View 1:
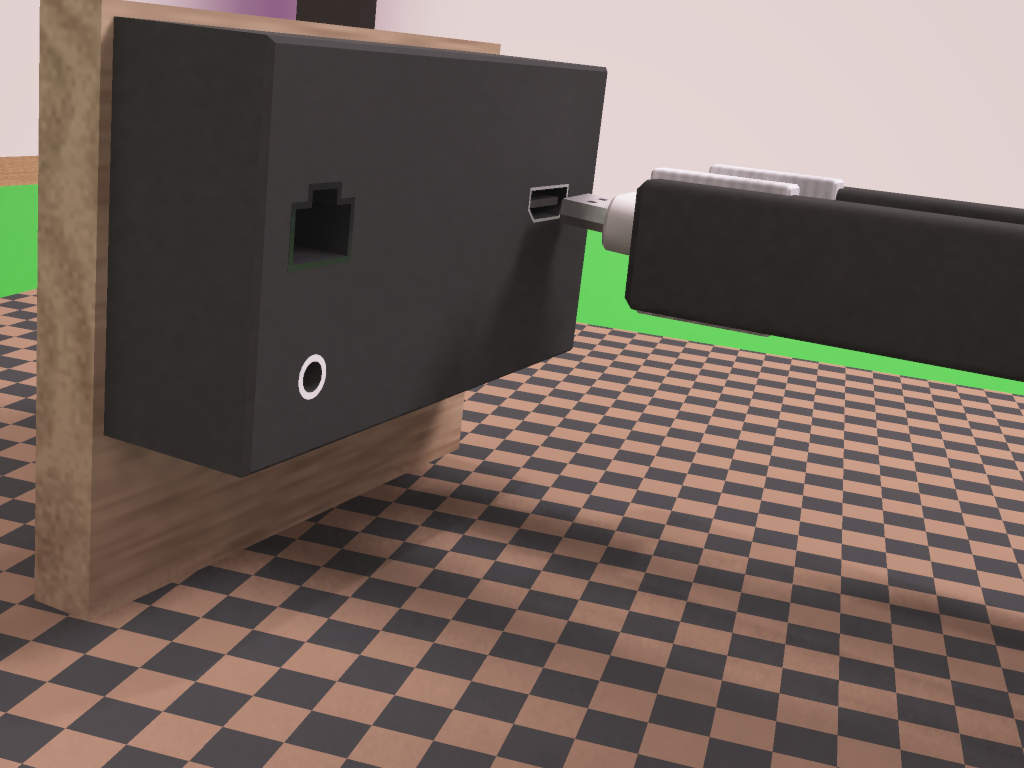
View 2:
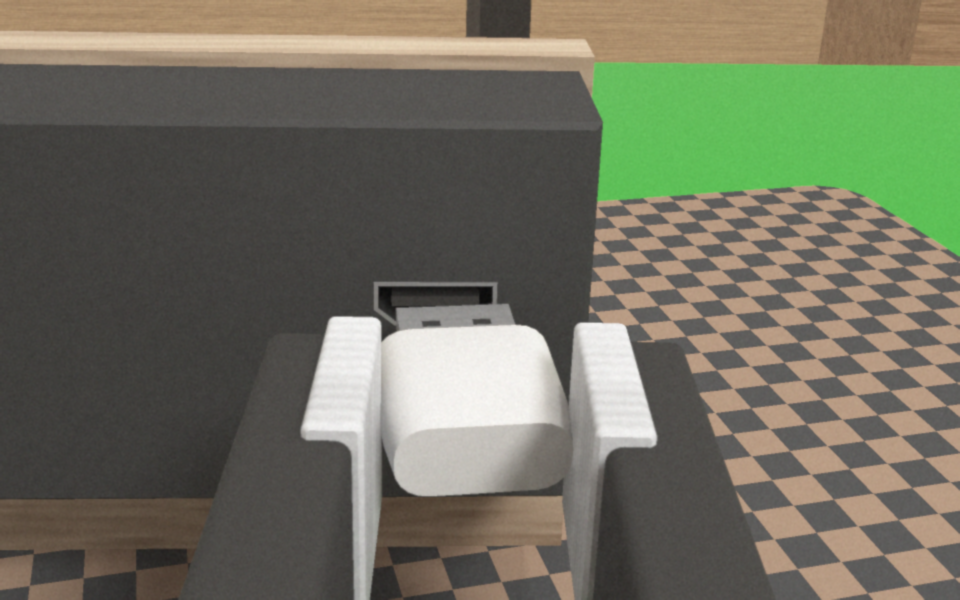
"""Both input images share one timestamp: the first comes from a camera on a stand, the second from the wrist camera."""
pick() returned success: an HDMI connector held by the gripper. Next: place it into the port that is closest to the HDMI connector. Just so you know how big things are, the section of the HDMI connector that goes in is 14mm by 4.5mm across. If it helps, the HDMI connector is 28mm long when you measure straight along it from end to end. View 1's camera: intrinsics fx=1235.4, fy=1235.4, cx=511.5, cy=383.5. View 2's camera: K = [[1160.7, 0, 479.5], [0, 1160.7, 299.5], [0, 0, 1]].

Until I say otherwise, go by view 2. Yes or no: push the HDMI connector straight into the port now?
No. Swing the HDMI connector's rear end 5.3° to the left and 4.0° toward the viewer, pivoting on its leading end. Shift the HDMI connector 2.0 mm to the left. Then guide it straight in.
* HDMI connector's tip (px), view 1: [572, 208]
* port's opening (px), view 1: [548, 203]
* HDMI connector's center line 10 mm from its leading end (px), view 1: [625, 220]
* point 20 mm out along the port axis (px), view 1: [653, 221]
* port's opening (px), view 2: [435, 304]
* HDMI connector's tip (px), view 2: [452, 320]
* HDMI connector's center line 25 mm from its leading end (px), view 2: [479, 440]
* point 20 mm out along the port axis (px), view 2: [437, 382]
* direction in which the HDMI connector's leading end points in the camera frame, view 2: [-0.14, -0.49, 0.86]
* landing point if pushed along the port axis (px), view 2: [451, 306]
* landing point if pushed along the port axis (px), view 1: [552, 204]
